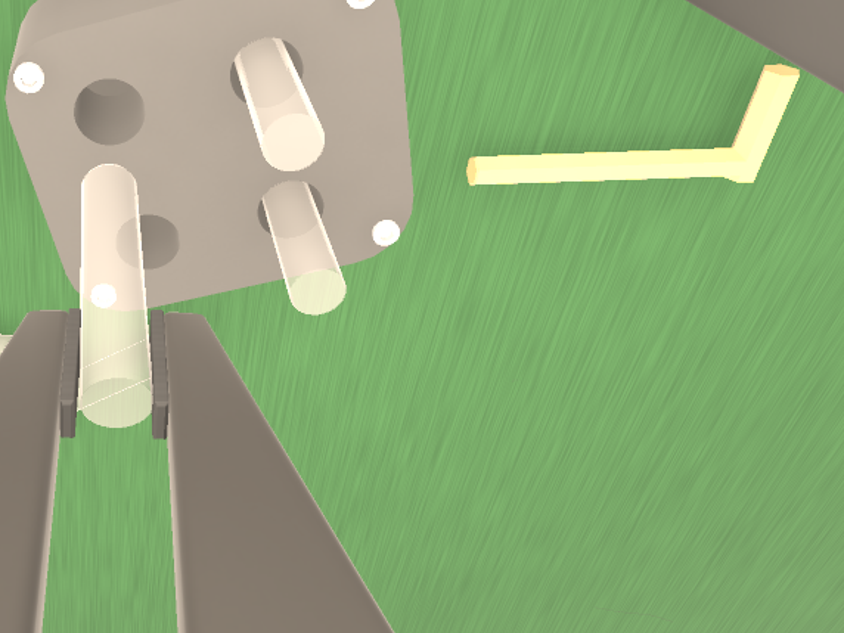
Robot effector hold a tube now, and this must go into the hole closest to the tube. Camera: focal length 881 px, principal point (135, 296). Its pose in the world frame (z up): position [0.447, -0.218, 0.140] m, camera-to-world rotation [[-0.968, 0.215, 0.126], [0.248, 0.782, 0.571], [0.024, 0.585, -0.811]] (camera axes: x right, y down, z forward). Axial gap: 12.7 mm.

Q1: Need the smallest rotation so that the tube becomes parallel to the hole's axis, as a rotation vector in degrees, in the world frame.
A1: [6, 0, 0]
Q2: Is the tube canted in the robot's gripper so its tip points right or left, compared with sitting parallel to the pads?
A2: Left
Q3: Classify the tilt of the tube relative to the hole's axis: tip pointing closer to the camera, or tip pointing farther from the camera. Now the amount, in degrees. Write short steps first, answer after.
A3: If it were straight, the tube would be seen about 29° from end-on
It's seen about 34° from end-on
Its rear end leans 34 - 29 = 5° farther from the camera, so its tip points closer to the camera
Answer: Closer, 5°
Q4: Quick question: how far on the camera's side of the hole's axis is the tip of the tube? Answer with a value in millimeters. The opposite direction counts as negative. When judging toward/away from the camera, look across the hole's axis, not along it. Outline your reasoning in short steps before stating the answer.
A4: Tip at (108, 185), hole at (109, 112)
Gap along the axis ≈ 12.7 mm
Pushed straight in, it lands at (108, 148)
Its miss has a component of 35.6 px farther from the camera
Scale that way ≈ 5.59 px/mm
Offset = 35.6 / 5.59 = 6.4 mm
Answer: -6.4
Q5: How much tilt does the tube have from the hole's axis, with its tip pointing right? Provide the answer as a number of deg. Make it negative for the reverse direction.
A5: -1
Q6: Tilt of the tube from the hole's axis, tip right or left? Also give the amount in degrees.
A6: Left, 1°
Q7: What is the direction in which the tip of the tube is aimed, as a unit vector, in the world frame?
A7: [0.00, -0.10, -1.00]
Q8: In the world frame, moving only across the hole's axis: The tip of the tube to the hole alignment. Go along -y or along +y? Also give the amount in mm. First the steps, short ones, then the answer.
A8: Move right ≈ 0.1 mm, along [-0.96, 0.27, 0.00]
Move farther from the camera ≈ -6.4 mm, along [0.27, 0.96, 0.00]
y: 0.1 × 0.27 + -6.4 × 0.96 = -6.1 mm
Answer: -y, 6.1 mm
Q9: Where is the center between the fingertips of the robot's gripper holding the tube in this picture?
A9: (115, 325)
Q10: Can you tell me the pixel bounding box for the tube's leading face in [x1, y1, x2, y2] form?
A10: [84, 163, 133, 205]
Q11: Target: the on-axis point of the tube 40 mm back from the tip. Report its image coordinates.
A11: (115, 370)
